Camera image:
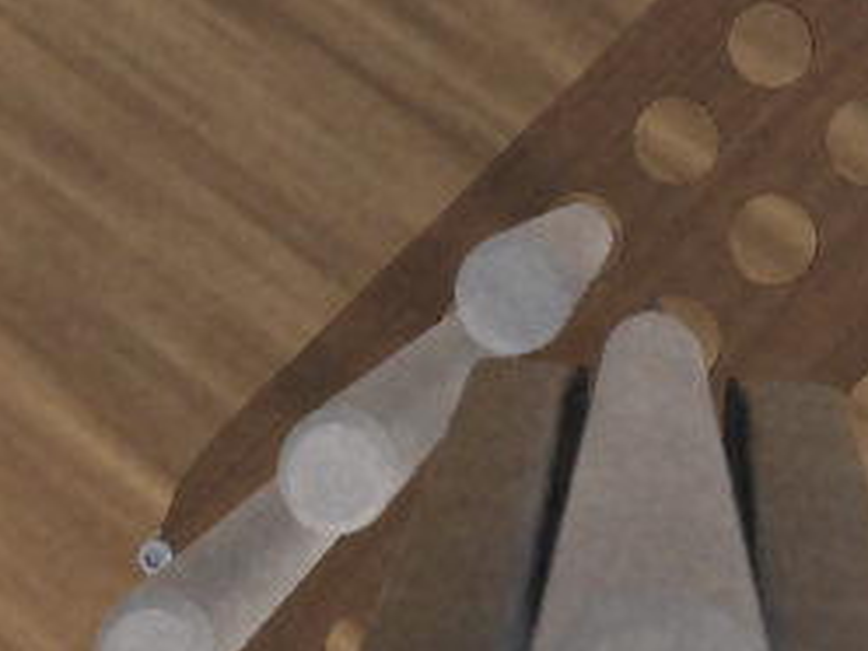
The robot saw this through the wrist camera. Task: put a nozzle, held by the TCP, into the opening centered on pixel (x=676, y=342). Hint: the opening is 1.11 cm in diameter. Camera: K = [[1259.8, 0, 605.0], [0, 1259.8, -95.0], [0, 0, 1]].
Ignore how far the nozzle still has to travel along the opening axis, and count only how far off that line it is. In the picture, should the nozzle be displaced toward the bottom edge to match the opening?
Yes
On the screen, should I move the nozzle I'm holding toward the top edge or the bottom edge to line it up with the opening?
bottom
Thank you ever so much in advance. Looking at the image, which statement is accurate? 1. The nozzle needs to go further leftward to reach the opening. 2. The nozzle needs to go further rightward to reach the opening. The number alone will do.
2
